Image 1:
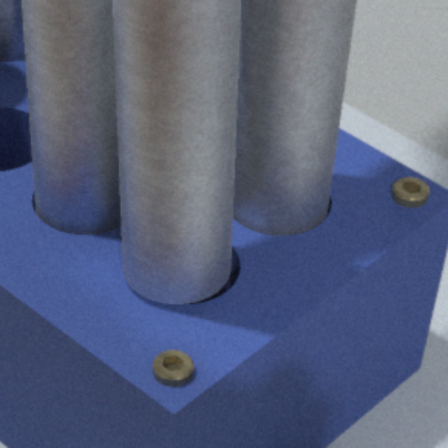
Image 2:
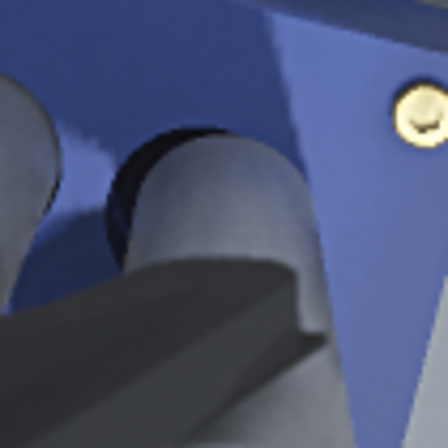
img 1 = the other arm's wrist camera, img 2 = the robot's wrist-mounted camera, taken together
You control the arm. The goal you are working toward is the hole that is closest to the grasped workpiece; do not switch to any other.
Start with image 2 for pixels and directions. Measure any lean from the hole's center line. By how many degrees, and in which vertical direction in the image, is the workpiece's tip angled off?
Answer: 2° up

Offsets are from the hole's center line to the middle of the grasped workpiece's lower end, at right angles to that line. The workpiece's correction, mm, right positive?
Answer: -2.2 mm

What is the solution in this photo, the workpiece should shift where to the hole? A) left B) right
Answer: A
